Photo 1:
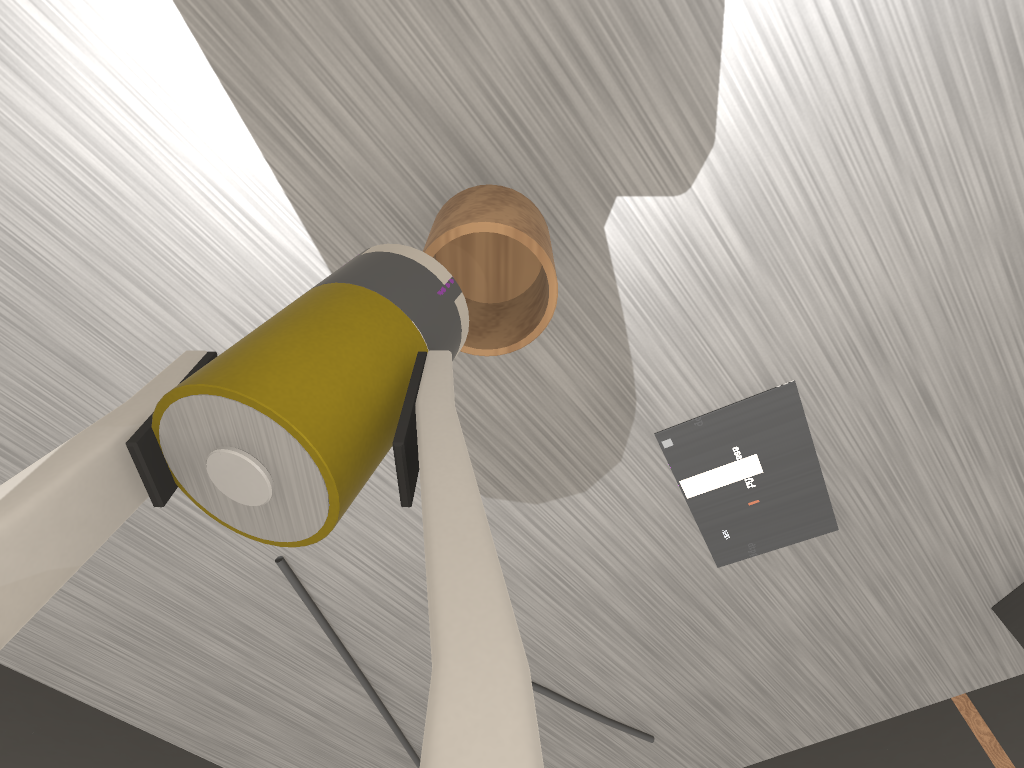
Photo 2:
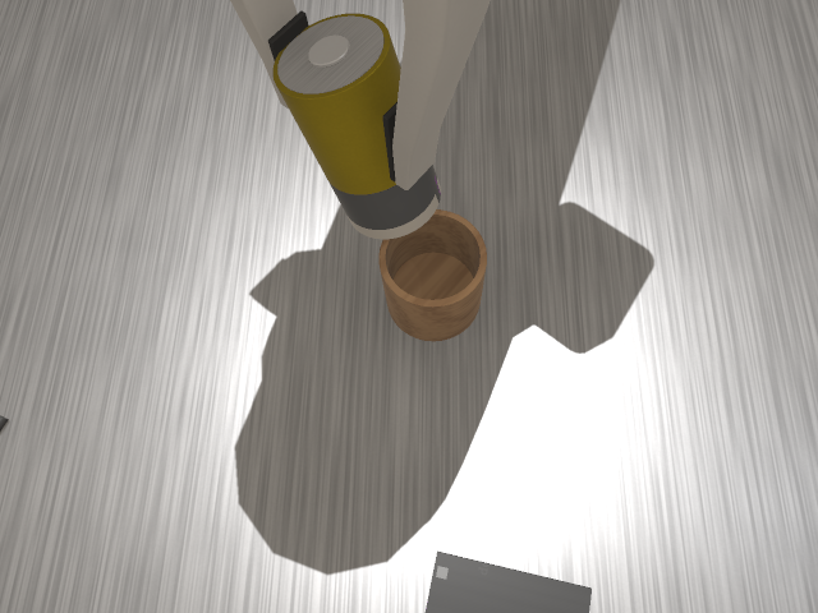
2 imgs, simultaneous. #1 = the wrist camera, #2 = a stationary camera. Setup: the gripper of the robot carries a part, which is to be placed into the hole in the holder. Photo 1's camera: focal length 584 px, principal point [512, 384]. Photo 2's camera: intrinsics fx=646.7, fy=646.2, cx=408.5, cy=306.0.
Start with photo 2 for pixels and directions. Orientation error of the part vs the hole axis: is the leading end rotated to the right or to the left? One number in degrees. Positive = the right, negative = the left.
12

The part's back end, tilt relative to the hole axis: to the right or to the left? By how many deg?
Left, 12 degrees

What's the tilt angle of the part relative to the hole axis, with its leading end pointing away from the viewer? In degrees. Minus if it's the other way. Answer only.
-10

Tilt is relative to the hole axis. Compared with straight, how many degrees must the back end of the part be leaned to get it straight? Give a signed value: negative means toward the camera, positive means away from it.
-10°

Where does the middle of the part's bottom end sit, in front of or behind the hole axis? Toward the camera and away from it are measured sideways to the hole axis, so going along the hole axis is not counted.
Behind
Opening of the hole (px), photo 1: [485, 294]
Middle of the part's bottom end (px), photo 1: [405, 309]
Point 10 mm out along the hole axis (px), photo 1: [484, 310]
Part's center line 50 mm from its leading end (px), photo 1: [283, 432]
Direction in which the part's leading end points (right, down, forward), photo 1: [0.27, -0.53, 0.81]
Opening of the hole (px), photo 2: [432, 256]
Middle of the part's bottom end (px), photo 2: [393, 200]
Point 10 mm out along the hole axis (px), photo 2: [432, 243]
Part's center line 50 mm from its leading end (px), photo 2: [344, 86]
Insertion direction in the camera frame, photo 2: [0.04, 0.37, 0.93]
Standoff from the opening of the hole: 15 mm
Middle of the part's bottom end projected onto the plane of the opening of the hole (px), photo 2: [396, 222]
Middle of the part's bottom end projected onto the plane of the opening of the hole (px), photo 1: [413, 285]
